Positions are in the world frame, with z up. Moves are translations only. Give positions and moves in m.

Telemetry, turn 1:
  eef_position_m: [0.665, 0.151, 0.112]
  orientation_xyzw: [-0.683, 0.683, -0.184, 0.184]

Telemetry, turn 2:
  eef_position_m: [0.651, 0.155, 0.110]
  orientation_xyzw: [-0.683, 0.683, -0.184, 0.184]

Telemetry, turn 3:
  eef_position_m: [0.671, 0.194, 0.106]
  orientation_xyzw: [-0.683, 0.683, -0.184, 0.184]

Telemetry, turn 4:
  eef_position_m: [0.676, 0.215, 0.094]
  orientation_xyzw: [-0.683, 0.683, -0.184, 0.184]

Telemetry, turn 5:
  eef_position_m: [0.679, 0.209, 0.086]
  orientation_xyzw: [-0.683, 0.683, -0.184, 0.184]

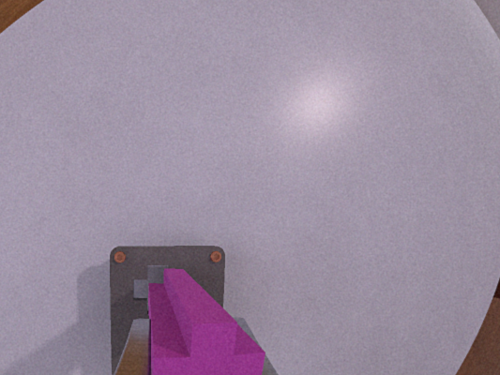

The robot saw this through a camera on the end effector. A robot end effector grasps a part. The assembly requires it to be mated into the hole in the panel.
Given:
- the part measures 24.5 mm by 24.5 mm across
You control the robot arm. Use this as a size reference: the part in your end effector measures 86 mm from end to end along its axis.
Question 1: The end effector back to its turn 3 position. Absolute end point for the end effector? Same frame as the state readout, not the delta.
[0.671, 0.194, 0.106]
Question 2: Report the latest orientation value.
[-0.683, 0.683, -0.184, 0.184]
